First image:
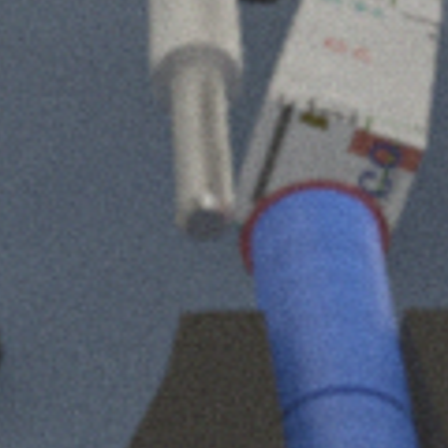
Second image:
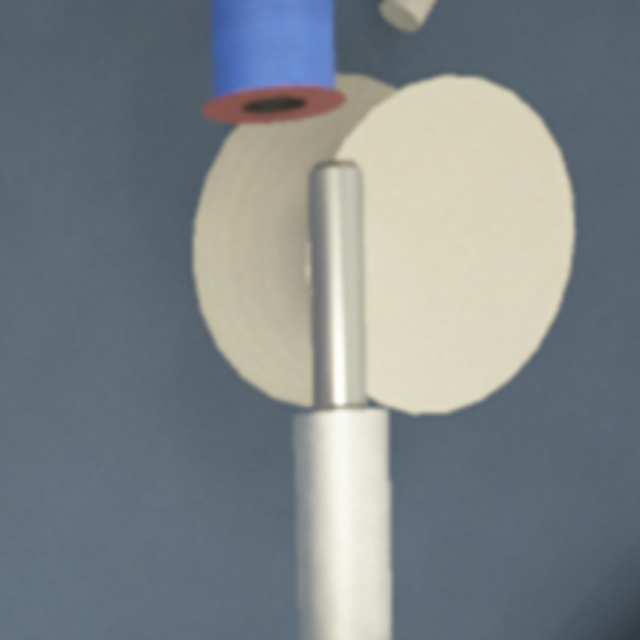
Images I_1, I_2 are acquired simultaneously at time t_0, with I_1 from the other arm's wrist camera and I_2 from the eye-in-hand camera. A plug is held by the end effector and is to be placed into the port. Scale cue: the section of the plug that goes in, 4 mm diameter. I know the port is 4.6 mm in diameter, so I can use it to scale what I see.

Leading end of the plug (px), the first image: (205,223)
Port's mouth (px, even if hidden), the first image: (314,241)
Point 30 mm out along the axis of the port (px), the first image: (282,13)
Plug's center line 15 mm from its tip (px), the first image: (198,104)
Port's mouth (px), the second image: (273,105)
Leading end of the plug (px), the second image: (334,163)
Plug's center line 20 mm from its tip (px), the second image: (340,439)
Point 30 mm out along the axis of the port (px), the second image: (286,537)
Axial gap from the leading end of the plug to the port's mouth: 3.1 mm
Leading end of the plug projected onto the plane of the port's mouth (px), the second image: (333,119)
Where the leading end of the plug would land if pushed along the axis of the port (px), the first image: (207,251)
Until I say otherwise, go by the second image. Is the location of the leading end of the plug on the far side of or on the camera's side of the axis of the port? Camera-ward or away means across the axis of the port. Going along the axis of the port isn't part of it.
Far side
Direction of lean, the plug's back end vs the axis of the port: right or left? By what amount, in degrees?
0 degrees
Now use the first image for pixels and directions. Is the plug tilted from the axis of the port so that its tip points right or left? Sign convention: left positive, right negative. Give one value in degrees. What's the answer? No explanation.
0
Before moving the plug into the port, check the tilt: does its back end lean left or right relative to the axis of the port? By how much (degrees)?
0 degrees
